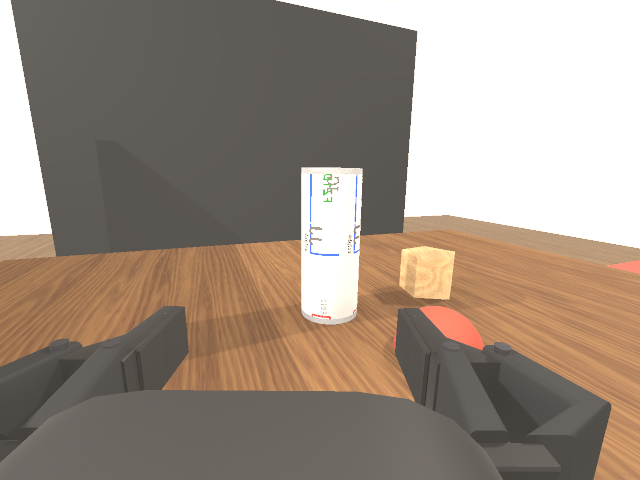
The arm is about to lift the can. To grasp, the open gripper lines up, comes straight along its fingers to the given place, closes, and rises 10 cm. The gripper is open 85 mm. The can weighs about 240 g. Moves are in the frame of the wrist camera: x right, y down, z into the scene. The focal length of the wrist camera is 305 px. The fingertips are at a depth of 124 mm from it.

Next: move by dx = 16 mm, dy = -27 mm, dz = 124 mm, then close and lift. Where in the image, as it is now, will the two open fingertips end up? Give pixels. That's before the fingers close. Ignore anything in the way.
(273, 251) and (378, 252)

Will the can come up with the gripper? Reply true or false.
false

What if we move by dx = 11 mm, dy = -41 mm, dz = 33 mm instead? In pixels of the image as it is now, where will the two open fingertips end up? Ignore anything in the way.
(236, 231) and (401, 232)

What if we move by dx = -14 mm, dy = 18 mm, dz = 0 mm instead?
(152, 373) and (361, 375)

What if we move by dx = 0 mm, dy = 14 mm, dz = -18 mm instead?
(164, 383) and (409, 385)

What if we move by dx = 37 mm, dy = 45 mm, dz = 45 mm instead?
(289, 387) and (442, 388)

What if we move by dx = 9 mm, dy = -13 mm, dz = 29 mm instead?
(229, 287) and (398, 289)

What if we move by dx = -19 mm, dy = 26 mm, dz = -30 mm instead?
(85, 442) and (360, 444)

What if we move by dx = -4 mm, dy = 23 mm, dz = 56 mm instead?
(222, 339) and (366, 340)
